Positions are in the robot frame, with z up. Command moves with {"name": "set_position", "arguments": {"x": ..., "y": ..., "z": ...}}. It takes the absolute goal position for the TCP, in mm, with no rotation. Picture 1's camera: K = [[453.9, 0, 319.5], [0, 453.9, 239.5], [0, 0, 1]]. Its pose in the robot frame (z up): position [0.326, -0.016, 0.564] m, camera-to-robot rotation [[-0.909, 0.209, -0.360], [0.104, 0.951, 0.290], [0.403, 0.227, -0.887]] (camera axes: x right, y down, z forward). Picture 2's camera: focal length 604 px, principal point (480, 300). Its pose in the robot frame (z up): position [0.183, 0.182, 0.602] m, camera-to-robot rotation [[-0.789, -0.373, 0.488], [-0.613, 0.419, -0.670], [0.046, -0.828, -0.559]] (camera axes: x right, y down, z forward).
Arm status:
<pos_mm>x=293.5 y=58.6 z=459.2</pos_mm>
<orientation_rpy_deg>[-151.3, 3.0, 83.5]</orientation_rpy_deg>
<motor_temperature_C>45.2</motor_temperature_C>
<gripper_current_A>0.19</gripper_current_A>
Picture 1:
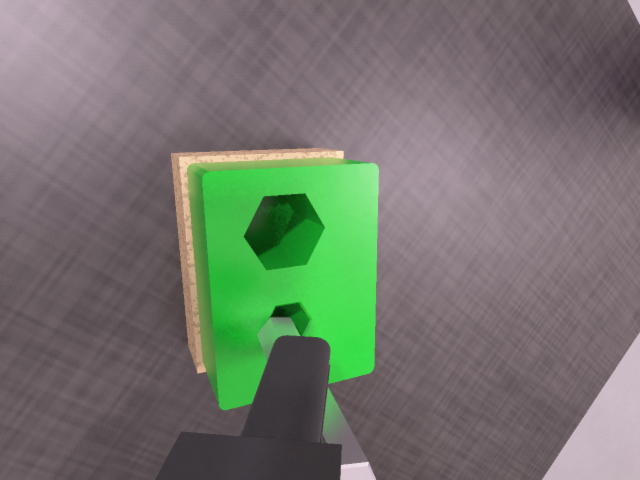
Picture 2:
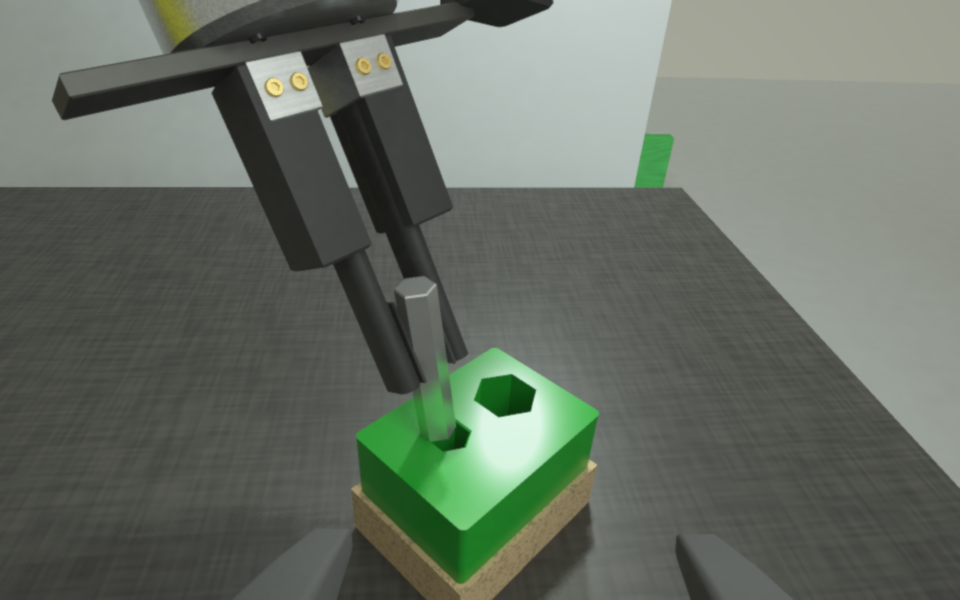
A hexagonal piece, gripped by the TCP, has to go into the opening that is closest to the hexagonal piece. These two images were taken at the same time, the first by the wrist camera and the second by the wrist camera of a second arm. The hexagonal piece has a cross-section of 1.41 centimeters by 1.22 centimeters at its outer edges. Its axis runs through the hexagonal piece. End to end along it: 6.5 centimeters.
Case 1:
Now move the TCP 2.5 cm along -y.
{"name": "set_position", "arguments": {"x": 293.5, "y": 33.6, "z": 459.2}}

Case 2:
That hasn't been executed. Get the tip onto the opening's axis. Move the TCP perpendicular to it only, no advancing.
{"name": "set_position", "arguments": {"x": 289.0, "y": 57.2, "z": 459.2}}

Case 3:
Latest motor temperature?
45.2 C
